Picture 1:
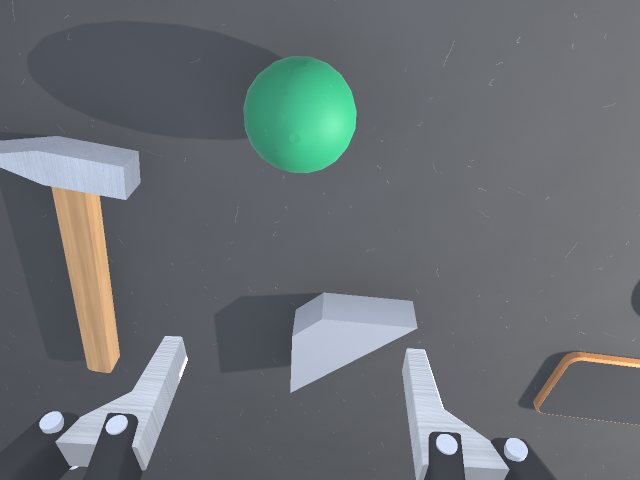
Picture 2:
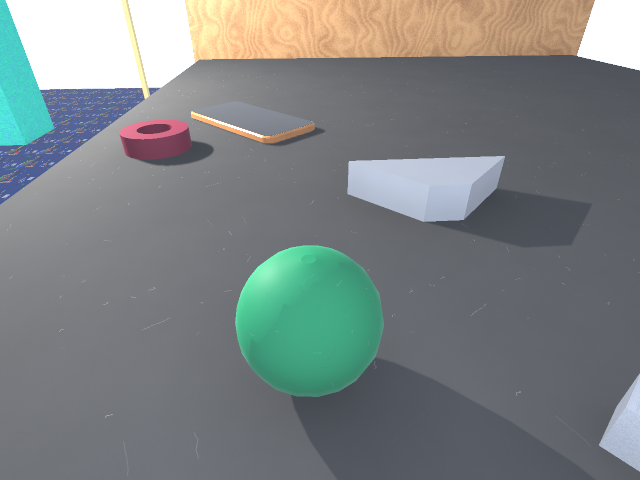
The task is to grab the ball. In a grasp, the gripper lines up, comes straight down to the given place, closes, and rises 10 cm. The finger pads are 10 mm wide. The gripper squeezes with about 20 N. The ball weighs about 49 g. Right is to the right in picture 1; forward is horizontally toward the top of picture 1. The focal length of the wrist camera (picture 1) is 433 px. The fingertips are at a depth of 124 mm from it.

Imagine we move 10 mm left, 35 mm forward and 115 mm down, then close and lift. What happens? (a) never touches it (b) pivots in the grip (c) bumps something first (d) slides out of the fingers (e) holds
e

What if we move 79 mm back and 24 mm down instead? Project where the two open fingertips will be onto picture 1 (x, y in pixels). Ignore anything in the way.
[234, 426] and [377, 435]

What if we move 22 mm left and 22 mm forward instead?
[87, 290] and [327, 301]

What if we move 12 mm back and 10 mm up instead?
[181, 404] and [403, 417]

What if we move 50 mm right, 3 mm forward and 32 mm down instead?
[355, 275] and [543, 284]

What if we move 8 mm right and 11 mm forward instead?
[206, 321] and [438, 333]

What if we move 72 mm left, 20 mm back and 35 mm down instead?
[38, 306] and [199, 314]
